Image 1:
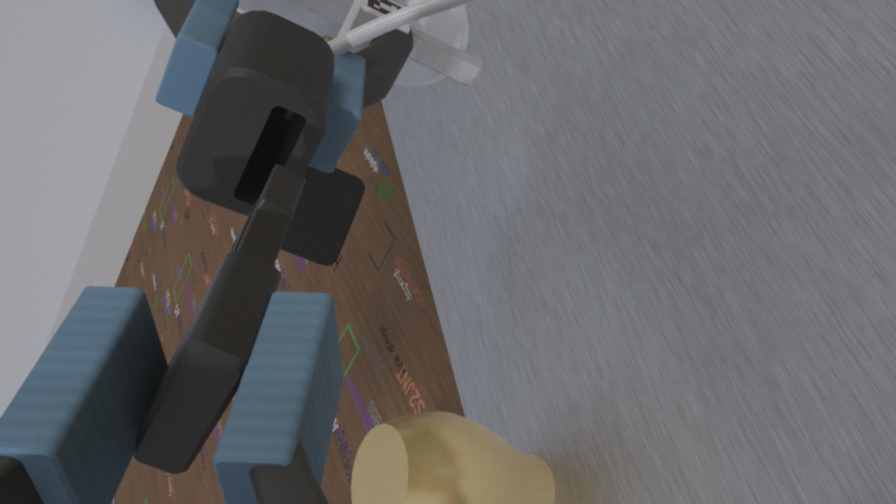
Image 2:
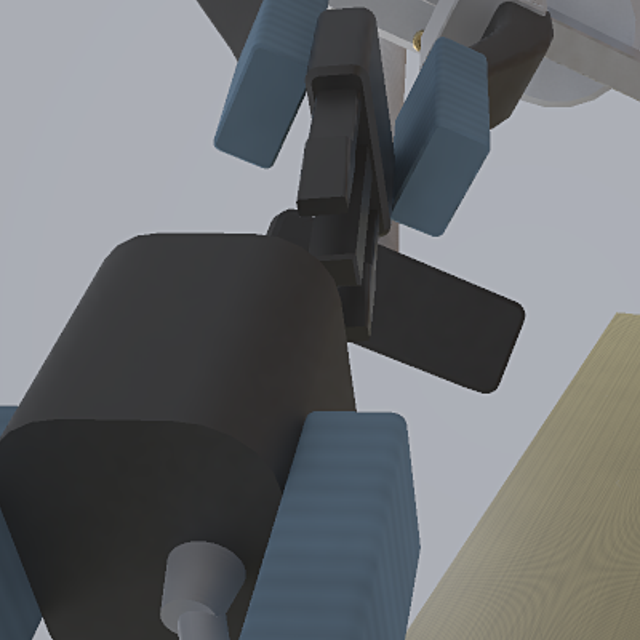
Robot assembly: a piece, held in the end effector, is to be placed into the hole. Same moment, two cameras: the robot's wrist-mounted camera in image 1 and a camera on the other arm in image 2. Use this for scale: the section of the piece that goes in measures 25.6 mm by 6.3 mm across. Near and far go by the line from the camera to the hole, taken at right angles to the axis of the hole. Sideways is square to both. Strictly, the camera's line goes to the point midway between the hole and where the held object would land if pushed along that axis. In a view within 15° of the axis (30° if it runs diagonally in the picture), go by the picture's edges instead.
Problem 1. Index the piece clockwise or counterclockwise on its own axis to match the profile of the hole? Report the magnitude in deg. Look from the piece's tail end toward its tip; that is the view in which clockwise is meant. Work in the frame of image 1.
2° counterclockwise

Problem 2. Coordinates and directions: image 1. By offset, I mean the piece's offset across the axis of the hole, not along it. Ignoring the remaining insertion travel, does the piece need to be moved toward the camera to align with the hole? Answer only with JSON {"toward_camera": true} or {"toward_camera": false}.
{"toward_camera": false}

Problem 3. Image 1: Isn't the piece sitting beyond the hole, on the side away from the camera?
No

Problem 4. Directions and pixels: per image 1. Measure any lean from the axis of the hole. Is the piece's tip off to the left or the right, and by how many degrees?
The right, 6°

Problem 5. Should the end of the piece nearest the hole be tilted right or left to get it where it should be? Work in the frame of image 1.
left

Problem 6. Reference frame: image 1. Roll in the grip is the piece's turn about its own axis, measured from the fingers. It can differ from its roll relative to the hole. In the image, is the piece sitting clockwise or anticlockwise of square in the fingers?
clockwise

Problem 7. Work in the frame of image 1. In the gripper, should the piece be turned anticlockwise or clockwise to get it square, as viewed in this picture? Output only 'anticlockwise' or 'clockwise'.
anticlockwise

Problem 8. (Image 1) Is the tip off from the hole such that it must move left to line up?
yes

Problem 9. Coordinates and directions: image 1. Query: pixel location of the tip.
(267, 213)

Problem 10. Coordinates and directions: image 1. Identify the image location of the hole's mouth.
(268, 159)

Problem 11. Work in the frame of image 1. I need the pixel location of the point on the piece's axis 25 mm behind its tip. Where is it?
(233, 296)

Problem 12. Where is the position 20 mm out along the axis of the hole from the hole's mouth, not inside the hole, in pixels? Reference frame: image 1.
(256, 212)

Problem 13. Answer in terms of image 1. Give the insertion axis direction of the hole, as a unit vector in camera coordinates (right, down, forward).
[-0.05, -0.63, 0.77]

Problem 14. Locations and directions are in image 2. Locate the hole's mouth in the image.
(277, 363)

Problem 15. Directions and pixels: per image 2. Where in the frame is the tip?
(334, 273)

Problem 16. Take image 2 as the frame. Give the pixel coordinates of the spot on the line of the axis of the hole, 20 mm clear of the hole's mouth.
(312, 265)

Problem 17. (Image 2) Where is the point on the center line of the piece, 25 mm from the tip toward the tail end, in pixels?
(347, 175)

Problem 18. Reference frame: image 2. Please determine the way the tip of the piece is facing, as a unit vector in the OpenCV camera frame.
[0.04, 0.61, -0.79]

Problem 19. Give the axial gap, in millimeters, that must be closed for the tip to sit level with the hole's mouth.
24.8 mm

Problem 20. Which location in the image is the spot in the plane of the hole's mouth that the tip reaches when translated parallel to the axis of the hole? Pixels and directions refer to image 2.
(295, 394)

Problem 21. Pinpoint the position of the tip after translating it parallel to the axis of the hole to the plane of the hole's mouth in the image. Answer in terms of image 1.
(282, 146)

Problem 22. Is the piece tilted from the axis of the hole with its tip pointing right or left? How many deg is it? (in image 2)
6° right

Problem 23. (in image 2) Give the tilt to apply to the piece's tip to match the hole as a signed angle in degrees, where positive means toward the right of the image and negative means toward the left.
-6°
